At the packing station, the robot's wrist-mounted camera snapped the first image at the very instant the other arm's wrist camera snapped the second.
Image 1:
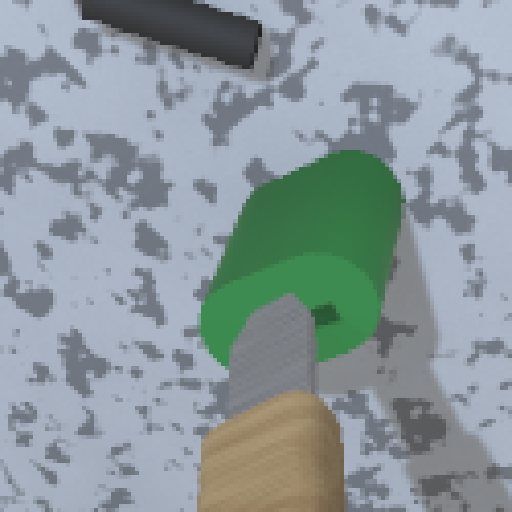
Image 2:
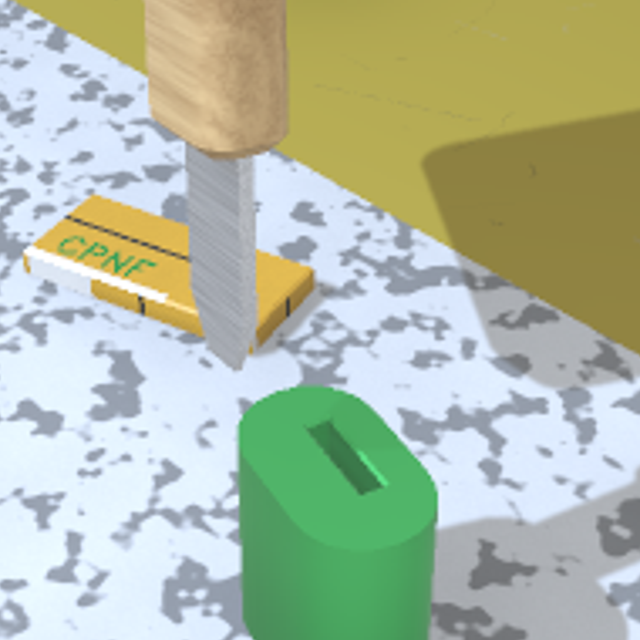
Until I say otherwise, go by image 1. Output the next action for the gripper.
Swing the held scraper's back end 10° to the left and 3° further from the camera, pivoting on its leading end. Roll it 2° clockwise, as seen from its back end. Shift the held scraper 5 mm to the right and 15 mm further from the camera. Then push it straight in.

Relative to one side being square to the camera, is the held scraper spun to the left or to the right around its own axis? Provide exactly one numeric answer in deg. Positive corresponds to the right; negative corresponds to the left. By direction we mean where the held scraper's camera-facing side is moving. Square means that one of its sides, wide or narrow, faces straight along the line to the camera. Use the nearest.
-33
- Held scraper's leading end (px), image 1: [272, 304]
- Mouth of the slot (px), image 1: [297, 326]
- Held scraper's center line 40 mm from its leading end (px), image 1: [271, 473]
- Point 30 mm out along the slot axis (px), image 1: [264, 433]
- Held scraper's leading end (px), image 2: [225, 359]
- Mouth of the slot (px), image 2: [344, 454]
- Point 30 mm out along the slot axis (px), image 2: [347, 281]
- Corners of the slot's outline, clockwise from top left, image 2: [306, 425], [328, 417], [384, 483], [361, 492]
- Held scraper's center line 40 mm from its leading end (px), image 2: [216, 71]
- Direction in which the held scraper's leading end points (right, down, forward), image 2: [-0.01, 0.89, 0.46]
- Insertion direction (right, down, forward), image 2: [-0.02, 0.78, 0.62]
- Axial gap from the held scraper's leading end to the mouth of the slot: 18 mm
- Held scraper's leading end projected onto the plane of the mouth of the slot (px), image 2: [228, 457]
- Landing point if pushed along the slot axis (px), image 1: [293, 245]
